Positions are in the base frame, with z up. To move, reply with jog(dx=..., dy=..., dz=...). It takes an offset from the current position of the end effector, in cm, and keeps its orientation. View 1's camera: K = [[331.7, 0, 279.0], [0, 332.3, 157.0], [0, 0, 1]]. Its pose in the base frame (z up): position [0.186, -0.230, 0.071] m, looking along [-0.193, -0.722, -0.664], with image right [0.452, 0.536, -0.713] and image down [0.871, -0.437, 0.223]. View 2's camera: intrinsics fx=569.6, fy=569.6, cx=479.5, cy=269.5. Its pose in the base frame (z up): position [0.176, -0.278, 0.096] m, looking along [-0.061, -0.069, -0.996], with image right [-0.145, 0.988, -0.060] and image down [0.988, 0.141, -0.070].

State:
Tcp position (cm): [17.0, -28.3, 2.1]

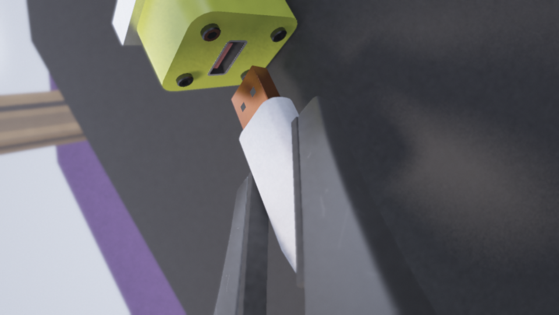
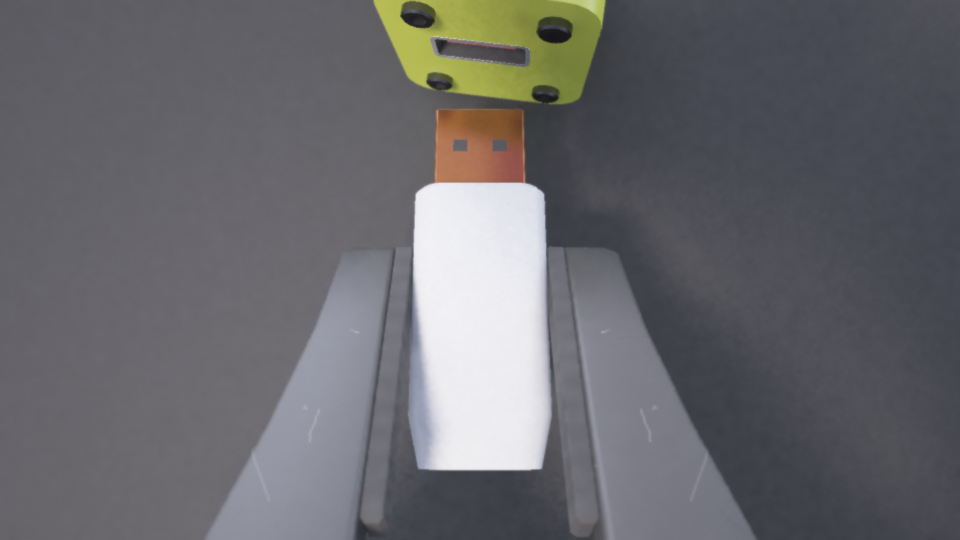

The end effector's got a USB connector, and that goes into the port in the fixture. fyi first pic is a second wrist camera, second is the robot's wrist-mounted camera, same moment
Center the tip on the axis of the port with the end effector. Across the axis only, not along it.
jog(dx=0.0, dy=-0.1, dz=0.2)
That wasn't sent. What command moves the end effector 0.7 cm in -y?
jog(dx=0.0, dy=-0.7, dz=0.0)
